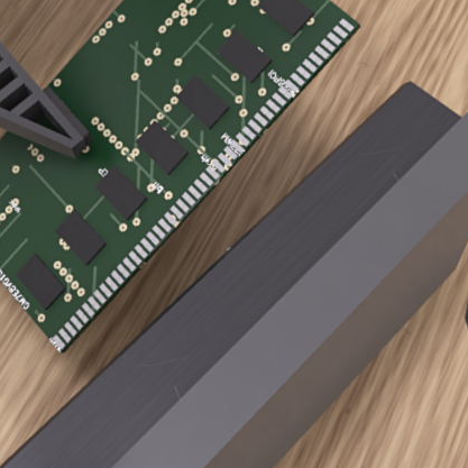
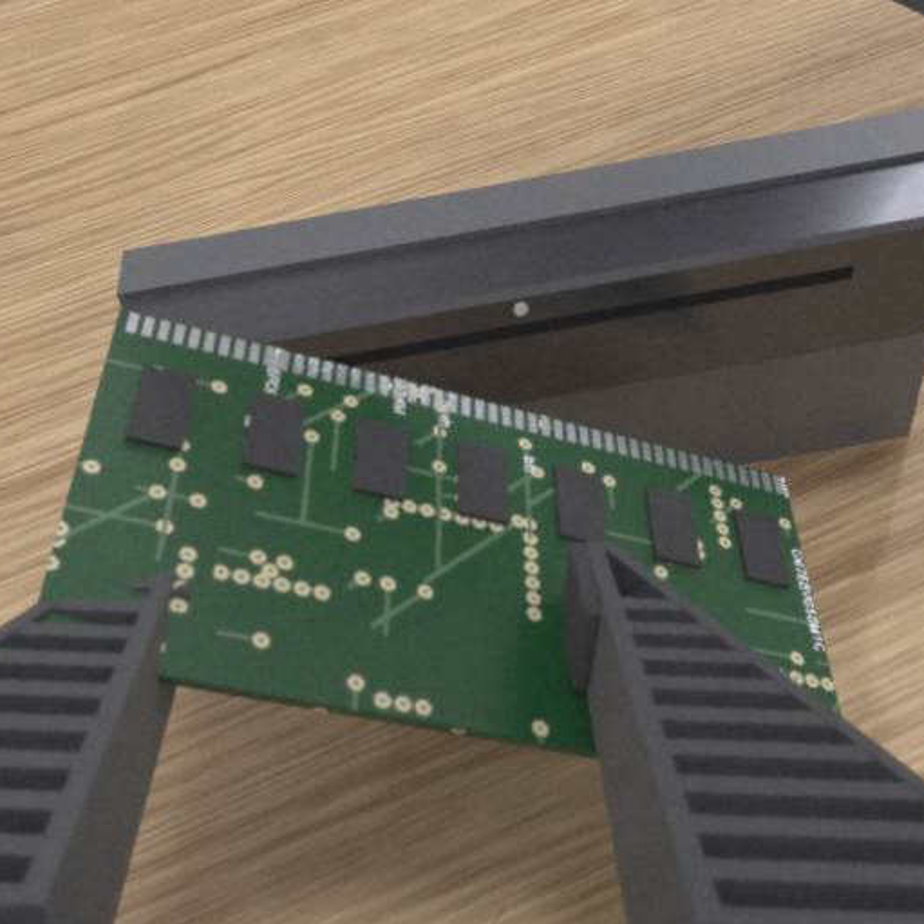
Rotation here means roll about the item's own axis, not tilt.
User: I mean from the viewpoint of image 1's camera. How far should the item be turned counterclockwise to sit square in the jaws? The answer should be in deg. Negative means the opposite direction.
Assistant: -16
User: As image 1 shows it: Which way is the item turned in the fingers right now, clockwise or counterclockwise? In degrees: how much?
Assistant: Counterclockwise, 16 degrees
